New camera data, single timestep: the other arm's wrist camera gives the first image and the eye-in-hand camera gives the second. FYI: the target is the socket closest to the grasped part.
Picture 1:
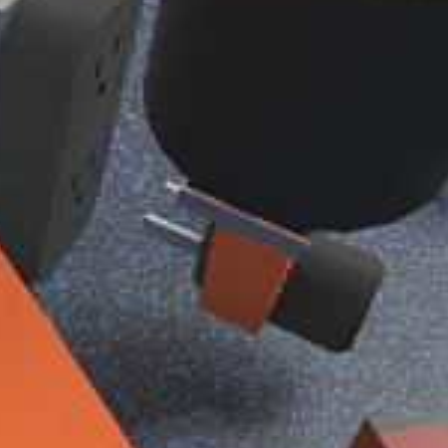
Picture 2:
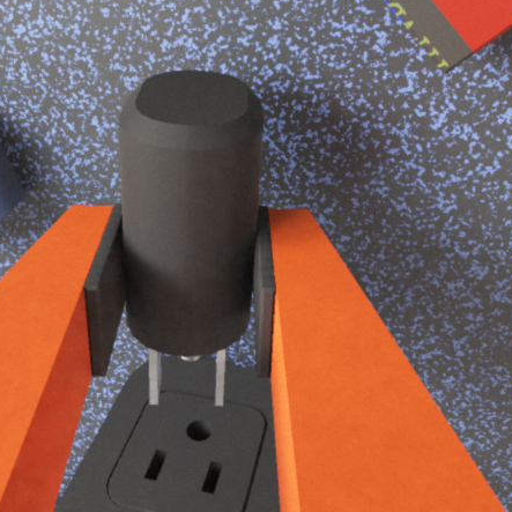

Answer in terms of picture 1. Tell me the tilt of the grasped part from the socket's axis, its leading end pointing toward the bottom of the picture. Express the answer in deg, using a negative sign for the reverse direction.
-1

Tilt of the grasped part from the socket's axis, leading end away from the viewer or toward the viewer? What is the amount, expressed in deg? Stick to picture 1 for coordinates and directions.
Away, 2°

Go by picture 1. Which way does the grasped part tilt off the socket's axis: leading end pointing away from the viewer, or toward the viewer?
Away

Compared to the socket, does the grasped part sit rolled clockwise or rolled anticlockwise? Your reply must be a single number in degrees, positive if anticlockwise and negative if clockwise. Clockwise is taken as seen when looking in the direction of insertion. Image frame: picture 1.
+14

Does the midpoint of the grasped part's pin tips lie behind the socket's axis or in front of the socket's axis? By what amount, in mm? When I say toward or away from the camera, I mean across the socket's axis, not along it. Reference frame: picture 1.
Behind, 0.1 mm
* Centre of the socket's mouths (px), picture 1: x=80, y=185
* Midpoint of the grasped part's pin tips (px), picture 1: x=152, y=215
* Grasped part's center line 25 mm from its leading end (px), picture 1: x=235, y=252
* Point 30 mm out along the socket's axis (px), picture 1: x=177, y=225
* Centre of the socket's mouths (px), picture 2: x=191, y=451
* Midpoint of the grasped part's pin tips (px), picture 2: x=189, y=375
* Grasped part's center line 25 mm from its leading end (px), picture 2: x=190, y=276
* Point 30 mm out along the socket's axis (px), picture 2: x=188, y=347
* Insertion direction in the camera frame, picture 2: [-0.02, 0.90, 0.44]
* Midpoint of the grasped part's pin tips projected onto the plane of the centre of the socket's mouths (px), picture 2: x=191, y=450
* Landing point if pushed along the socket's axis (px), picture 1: x=80, y=186

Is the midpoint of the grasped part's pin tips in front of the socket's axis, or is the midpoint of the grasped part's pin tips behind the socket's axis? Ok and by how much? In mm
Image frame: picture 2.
Behind, 0.1 mm
